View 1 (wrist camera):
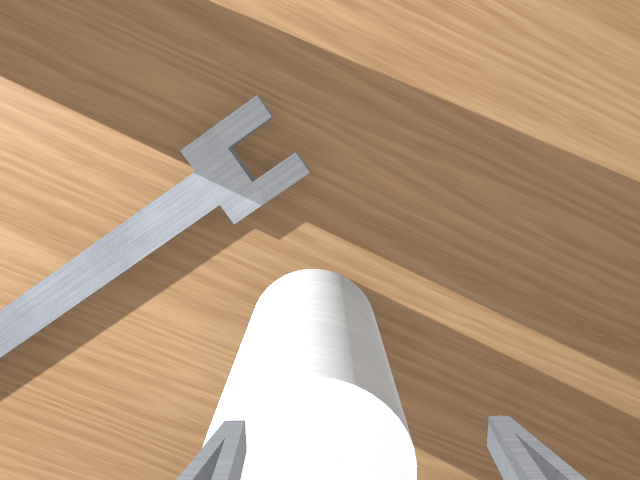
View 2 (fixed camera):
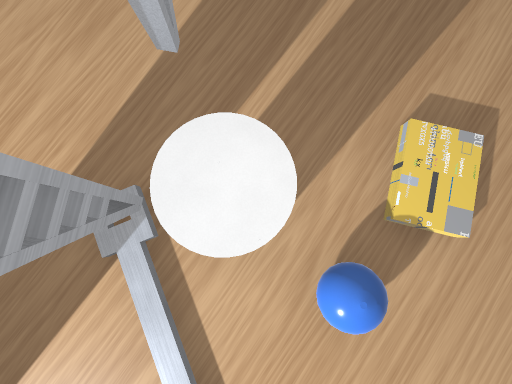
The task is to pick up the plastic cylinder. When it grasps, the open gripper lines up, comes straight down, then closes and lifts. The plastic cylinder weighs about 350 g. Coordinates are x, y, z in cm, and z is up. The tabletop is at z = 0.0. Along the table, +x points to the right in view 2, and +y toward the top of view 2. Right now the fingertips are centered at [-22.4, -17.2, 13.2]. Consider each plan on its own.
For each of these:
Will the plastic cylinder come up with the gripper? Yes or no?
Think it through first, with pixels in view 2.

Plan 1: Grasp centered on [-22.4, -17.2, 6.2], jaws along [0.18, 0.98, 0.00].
Open fingertips: [180, 209] and [200, 118]
Their height above the table: 6.2 cm
Way in: a finger hits the plastic cylinder at [151, 201].
Answer: No

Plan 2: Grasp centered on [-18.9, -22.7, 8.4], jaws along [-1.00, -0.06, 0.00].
Open fingertips: [186, 256] and [298, 250]
Their height above the table: 8.4 cm
Way in: clear.
The fingers overlap it by 2.7 cm from their tips.
They meet a corner or a slope.
That's too steep for friction to hold.
Answer: No
